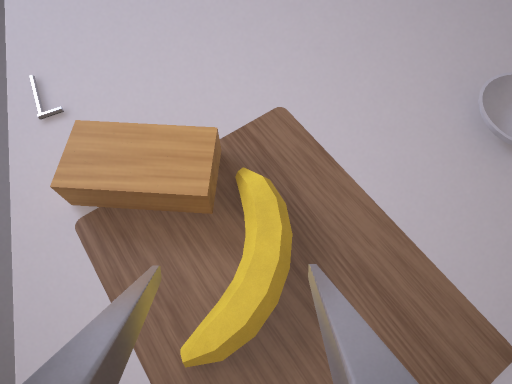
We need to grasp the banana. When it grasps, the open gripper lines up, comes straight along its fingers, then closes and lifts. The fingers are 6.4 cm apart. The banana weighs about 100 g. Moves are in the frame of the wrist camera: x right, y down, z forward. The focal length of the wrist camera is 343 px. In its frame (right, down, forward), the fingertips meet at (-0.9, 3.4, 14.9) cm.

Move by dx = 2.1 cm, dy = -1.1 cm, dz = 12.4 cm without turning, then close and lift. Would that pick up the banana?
Yes.

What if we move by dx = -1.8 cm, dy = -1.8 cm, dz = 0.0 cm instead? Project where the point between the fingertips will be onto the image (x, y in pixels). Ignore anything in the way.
(194, 229)

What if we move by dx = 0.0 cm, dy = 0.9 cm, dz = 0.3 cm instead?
(234, 289)

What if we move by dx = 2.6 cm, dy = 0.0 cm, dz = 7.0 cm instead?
(282, 245)

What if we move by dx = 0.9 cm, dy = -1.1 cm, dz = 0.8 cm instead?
(255, 242)

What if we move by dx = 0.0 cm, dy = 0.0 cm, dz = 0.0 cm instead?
(234, 272)

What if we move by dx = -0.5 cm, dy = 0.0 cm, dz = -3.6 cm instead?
(212, 296)

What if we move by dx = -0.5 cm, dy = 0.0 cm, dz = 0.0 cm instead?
(223, 271)

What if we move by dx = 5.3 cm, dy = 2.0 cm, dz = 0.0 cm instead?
(355, 317)
